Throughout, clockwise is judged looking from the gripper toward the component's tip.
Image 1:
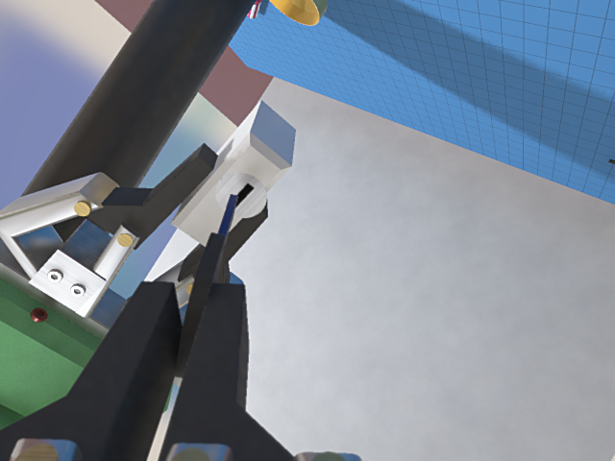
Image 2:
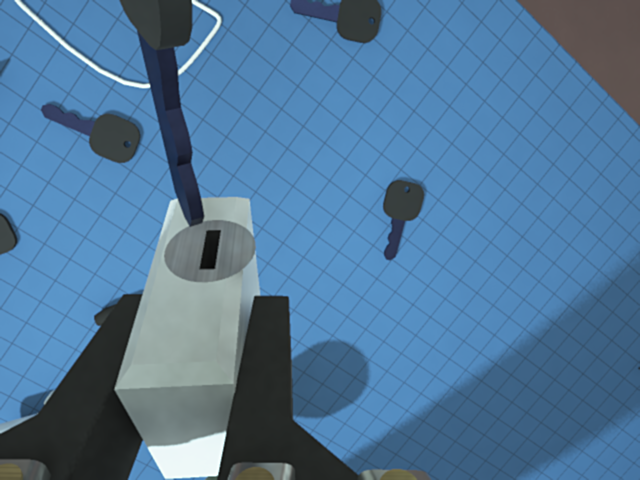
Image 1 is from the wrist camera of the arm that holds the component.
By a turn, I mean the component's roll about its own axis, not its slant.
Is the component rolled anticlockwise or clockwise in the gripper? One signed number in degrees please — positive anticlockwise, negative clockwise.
-14

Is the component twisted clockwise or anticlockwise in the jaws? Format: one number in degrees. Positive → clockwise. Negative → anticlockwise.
14
